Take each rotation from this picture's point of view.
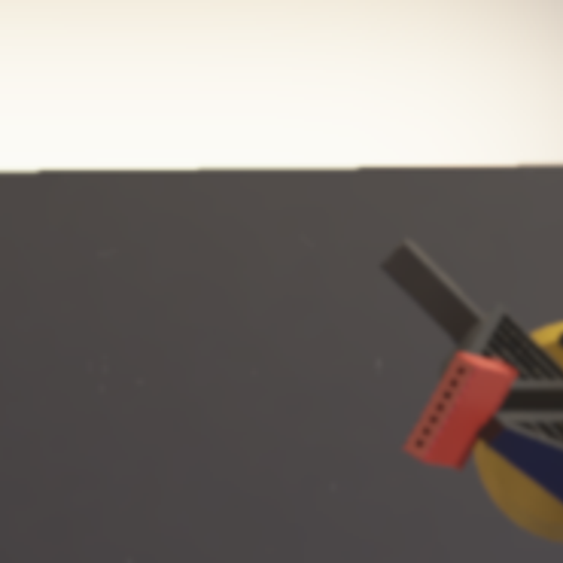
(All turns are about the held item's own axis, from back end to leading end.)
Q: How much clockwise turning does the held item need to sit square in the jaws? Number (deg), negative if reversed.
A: 13
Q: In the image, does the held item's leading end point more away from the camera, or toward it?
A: Toward
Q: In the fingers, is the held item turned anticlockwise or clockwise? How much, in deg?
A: Anticlockwise, 13°
